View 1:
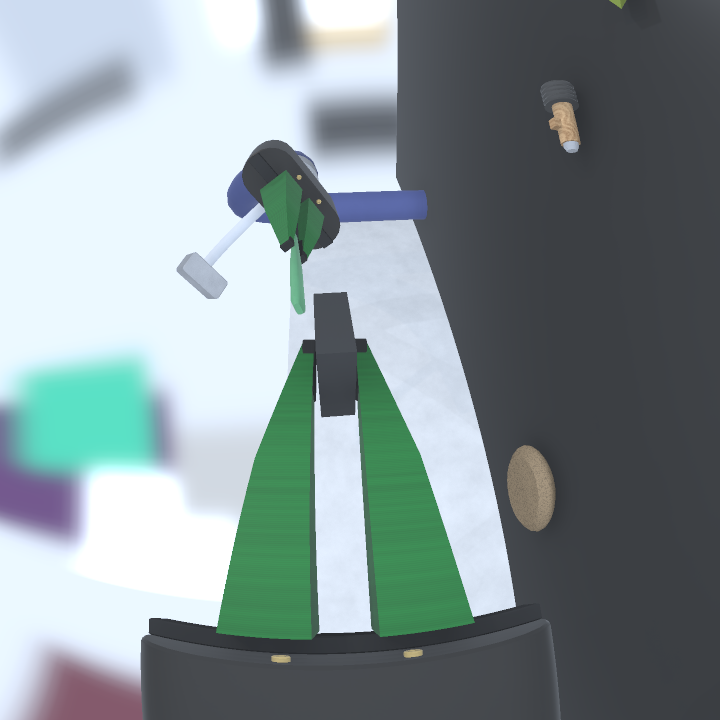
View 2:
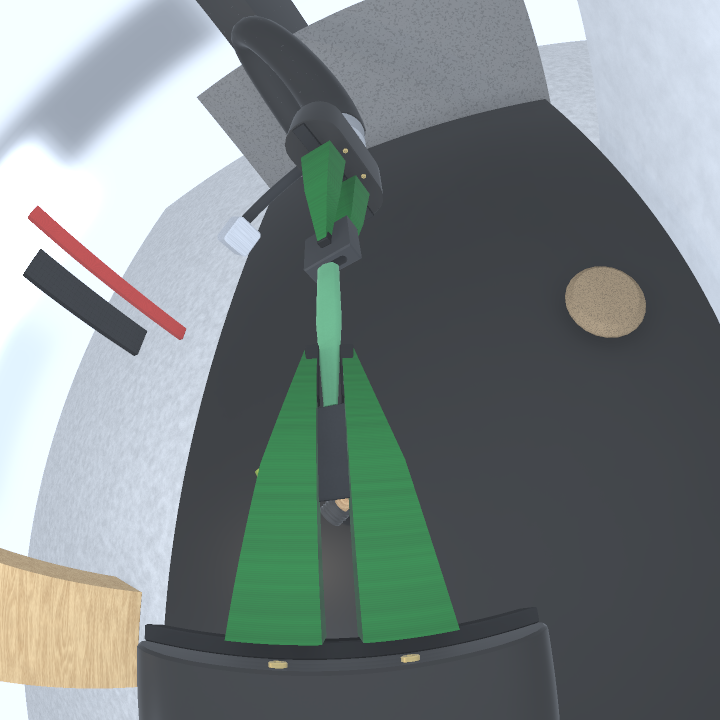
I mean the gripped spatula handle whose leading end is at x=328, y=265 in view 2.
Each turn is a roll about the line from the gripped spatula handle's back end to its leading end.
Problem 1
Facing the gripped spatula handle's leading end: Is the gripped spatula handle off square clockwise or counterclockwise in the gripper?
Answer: clockwise
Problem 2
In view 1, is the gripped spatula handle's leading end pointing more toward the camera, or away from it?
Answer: toward
